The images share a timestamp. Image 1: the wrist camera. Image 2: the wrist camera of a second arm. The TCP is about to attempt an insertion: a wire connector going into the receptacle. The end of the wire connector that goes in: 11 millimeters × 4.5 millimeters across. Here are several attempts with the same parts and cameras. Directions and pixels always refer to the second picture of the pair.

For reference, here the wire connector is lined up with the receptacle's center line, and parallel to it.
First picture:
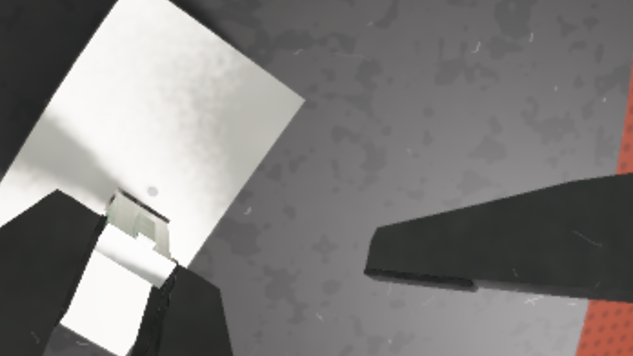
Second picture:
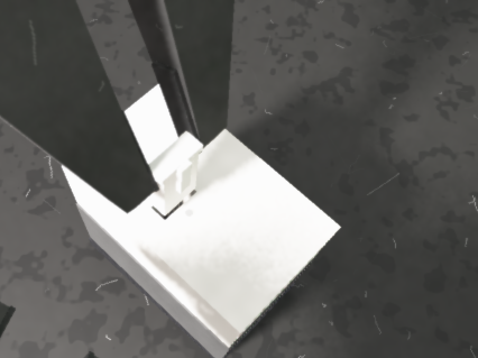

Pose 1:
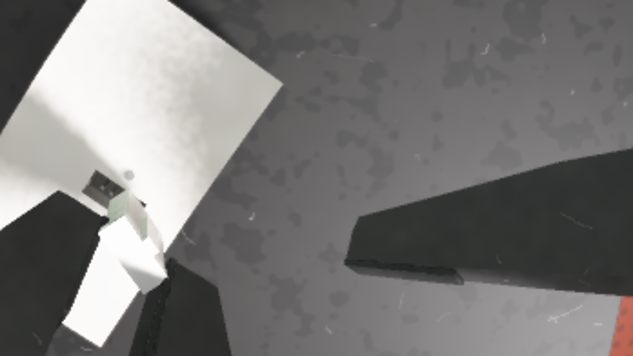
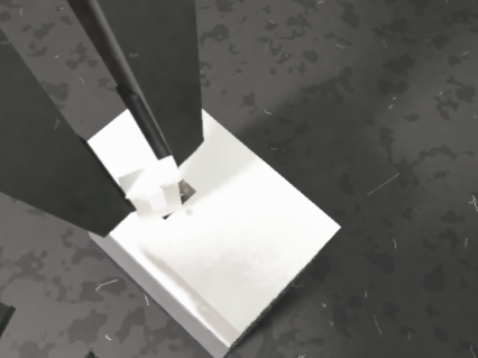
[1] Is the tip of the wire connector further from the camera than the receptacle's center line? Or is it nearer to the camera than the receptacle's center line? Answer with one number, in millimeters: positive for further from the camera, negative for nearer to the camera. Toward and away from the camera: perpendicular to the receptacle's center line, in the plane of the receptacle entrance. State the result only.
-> -3.8
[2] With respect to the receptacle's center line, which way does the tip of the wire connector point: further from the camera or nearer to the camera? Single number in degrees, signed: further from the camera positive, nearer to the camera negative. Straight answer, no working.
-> 4
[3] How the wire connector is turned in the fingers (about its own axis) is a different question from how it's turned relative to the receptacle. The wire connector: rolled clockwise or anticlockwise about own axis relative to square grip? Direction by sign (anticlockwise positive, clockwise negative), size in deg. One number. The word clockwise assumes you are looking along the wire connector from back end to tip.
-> -23
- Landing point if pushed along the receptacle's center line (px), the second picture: (158, 213)

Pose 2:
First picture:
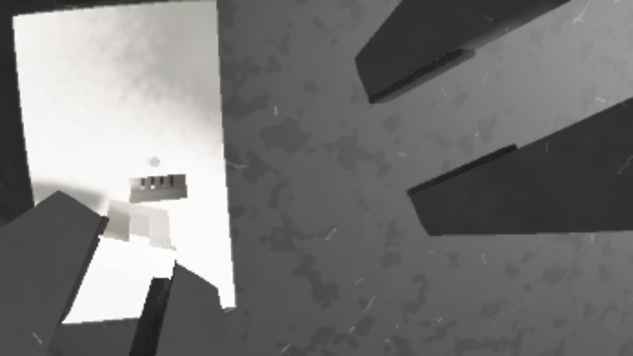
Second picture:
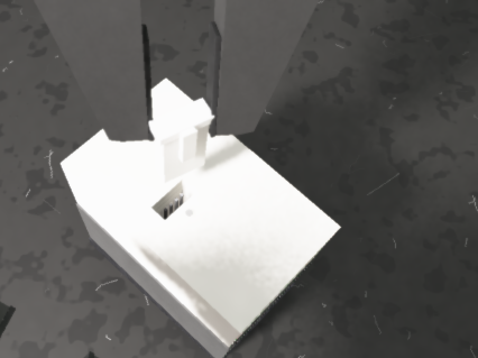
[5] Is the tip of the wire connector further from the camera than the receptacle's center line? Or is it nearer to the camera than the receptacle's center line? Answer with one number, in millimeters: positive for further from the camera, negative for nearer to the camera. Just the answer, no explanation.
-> 4.5
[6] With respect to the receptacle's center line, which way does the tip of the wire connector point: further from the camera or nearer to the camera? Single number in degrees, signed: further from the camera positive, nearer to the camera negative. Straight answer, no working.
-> 0
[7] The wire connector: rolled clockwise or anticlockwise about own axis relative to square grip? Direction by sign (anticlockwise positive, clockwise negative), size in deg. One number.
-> 22
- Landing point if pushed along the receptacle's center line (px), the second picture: (179, 184)

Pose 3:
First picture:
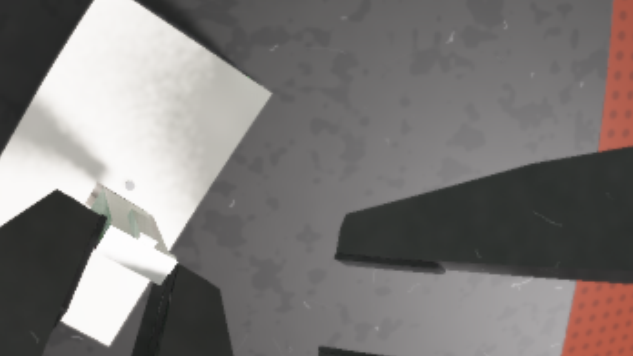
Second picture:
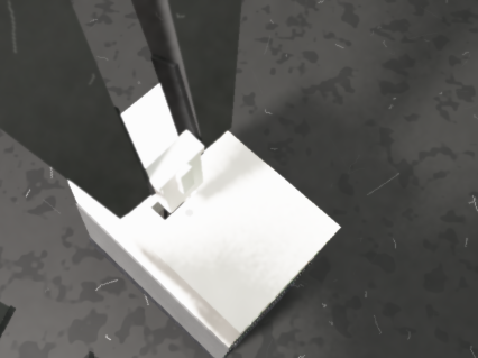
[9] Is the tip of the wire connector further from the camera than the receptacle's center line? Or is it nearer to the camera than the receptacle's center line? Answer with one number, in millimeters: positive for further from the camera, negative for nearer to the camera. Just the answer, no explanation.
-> -2.0
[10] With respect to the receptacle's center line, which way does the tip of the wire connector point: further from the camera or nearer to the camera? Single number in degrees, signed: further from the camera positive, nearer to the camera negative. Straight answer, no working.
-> 8
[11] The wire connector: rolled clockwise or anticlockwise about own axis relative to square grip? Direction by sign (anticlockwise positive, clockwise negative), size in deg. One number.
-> 0
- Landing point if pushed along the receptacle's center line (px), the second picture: (180, 206)

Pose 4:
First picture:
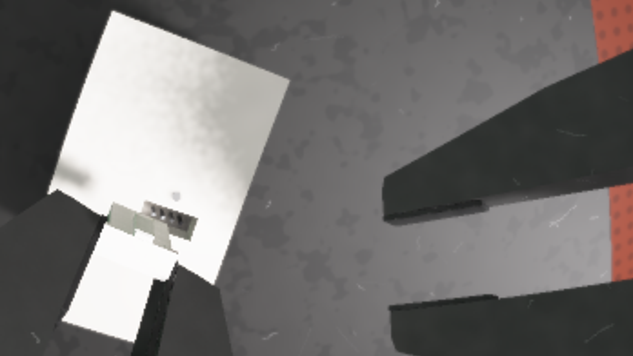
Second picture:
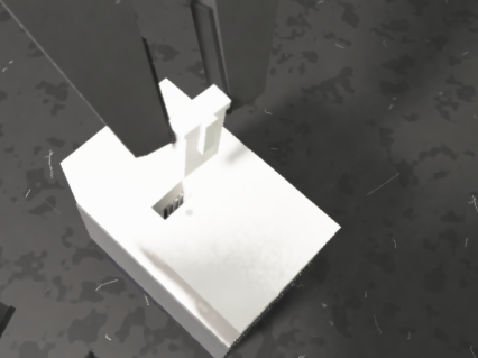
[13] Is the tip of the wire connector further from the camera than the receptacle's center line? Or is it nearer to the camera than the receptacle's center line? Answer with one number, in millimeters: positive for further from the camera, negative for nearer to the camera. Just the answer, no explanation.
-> 5.2
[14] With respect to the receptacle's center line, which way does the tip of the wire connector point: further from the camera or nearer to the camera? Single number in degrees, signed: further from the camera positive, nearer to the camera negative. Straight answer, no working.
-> 0
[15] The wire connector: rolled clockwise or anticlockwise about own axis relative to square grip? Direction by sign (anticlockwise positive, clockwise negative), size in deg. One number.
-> 10
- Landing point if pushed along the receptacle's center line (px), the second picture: (192, 182)
